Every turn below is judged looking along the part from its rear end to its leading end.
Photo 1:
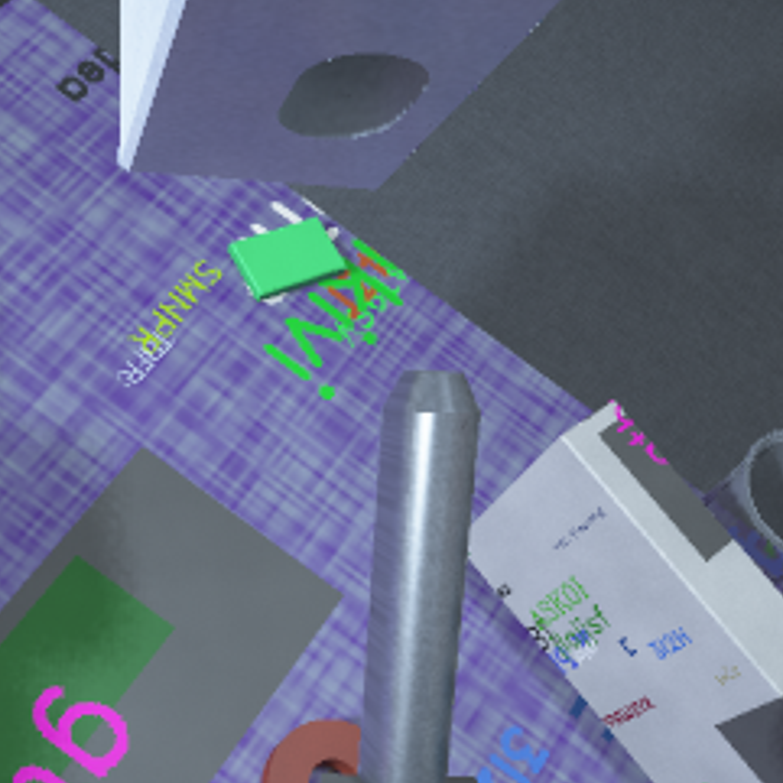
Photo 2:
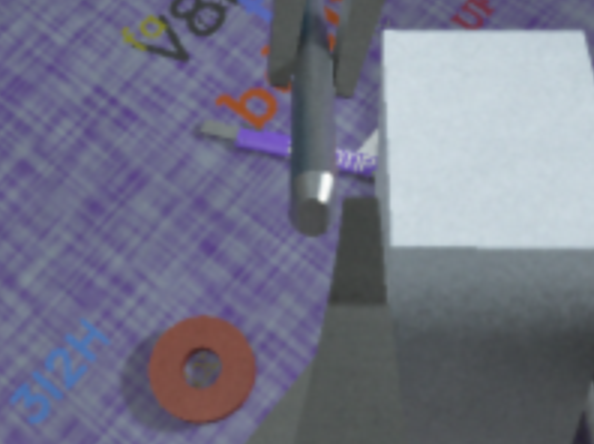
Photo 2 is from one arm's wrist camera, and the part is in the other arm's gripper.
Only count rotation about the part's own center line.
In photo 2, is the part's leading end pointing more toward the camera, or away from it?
toward
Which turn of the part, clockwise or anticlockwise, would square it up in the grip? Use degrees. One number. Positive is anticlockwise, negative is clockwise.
9
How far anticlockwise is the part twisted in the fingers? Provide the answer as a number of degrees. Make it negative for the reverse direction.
-9
